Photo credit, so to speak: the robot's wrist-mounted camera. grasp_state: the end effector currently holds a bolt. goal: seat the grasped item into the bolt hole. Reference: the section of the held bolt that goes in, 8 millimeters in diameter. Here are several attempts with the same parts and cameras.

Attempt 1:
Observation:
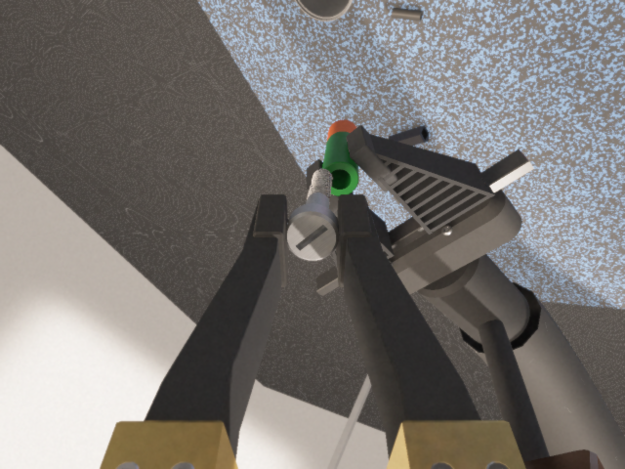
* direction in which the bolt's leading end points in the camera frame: [0.08, -0.43, 0.90]

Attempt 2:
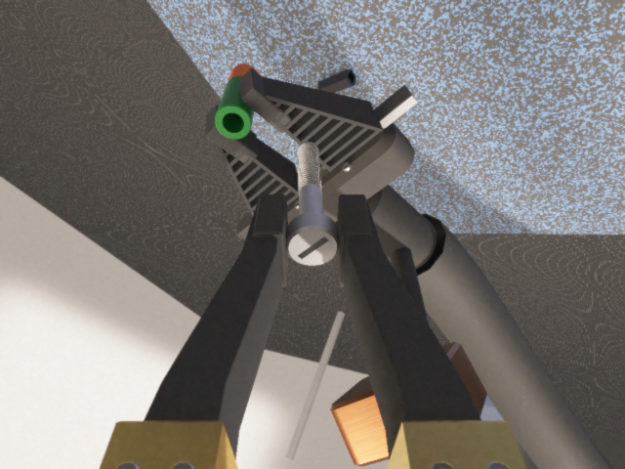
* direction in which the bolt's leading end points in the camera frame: [-0.03, -0.66, 0.75]

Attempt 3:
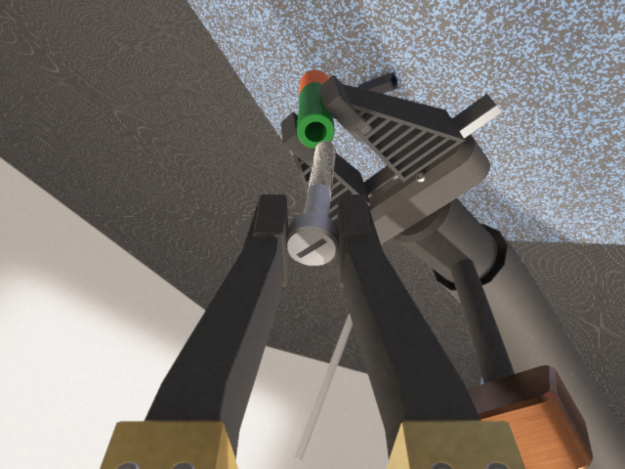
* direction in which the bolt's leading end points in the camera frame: [0.10, -0.66, 0.74]

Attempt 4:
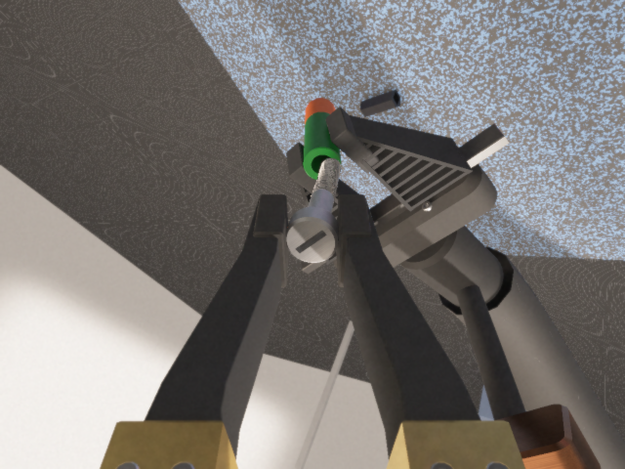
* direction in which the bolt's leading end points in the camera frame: [0.15, -0.52, 0.84]

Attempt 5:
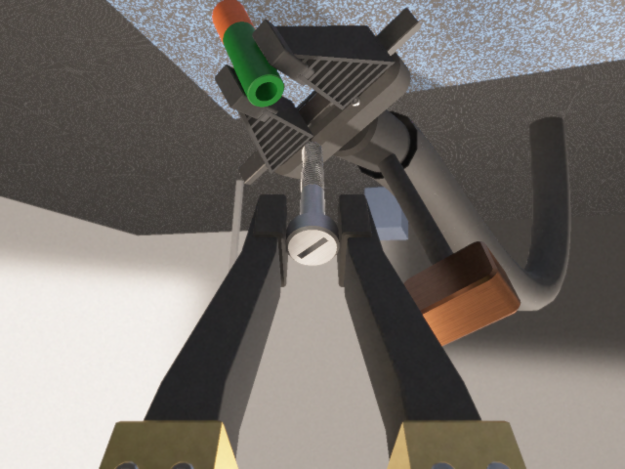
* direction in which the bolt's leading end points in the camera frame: [0.00, -0.66, 0.75]
